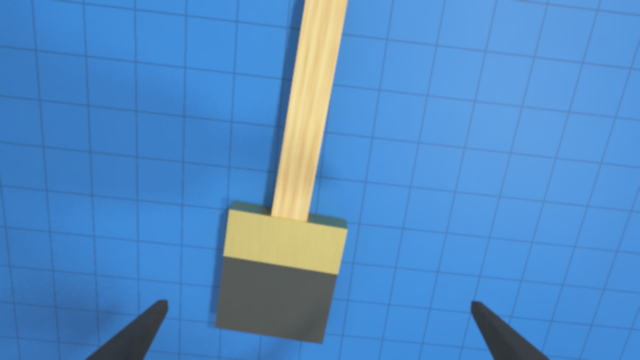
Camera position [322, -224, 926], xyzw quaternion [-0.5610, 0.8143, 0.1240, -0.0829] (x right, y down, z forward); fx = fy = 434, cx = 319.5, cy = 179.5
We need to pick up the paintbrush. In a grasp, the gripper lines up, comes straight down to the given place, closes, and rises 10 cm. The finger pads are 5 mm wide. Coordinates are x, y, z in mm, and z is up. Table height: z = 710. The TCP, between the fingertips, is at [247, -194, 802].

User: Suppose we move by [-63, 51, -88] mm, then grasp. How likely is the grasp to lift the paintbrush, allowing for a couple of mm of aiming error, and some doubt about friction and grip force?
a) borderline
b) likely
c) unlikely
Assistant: c

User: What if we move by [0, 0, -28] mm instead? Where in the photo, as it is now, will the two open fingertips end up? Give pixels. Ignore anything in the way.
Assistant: [192, 264] and [447, 265]
